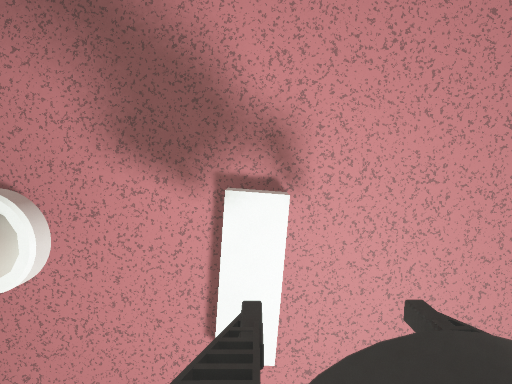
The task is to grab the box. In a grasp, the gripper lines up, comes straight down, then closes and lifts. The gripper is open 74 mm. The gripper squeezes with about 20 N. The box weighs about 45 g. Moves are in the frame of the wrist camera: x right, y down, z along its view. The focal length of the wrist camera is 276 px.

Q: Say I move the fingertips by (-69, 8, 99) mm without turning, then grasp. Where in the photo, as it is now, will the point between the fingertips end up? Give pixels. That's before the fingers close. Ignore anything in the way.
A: (223, 271)

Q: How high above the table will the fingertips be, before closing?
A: 9 mm

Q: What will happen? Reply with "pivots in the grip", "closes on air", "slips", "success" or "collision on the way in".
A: collision on the way in

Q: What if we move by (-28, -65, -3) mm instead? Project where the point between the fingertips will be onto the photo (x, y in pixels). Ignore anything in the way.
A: (279, 185)

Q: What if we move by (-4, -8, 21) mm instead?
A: (315, 282)
